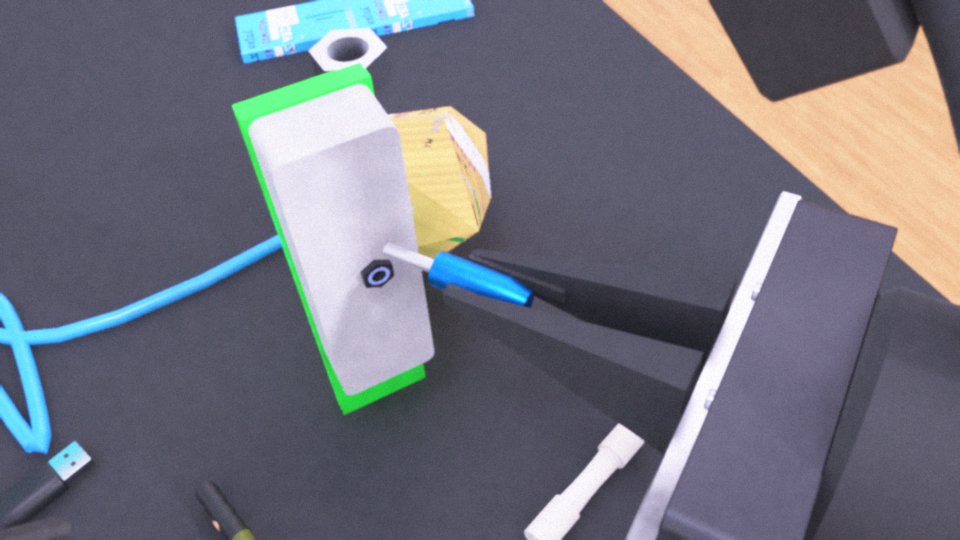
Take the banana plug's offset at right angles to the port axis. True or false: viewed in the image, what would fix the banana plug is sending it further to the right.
False

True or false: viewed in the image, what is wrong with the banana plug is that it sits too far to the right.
True

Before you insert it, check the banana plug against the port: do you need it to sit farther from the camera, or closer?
Farther

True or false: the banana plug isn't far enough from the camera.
True

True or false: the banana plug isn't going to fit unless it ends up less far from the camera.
False

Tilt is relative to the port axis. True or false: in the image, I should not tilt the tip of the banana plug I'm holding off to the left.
True
